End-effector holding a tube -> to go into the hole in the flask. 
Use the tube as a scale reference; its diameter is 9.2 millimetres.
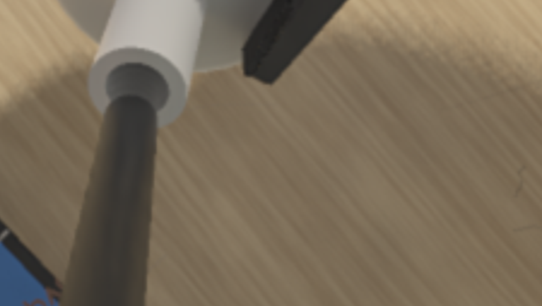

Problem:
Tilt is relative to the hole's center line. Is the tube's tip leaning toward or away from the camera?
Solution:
It's leaning away from the camera.
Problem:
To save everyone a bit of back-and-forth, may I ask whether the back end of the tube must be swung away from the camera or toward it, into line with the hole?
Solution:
Away
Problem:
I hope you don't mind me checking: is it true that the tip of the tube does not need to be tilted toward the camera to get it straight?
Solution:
No
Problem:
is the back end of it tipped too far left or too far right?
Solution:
right
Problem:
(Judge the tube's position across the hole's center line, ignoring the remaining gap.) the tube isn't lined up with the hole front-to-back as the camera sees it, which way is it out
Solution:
back, away from the camera
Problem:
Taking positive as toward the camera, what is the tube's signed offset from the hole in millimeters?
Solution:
-1.6 mm
